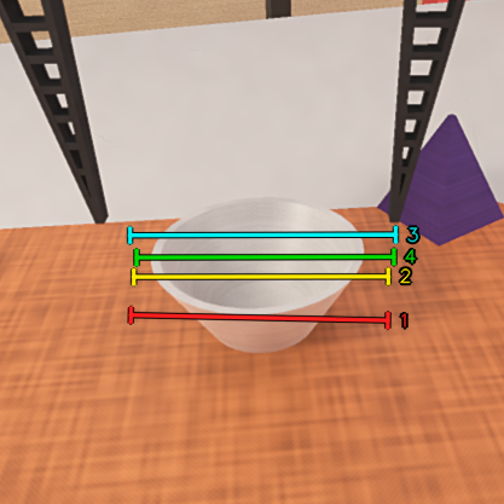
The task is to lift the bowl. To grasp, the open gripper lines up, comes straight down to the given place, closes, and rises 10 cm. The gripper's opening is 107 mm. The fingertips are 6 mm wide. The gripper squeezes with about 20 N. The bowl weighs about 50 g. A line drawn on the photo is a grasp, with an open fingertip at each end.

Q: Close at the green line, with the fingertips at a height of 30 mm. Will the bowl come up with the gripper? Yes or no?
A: Yes
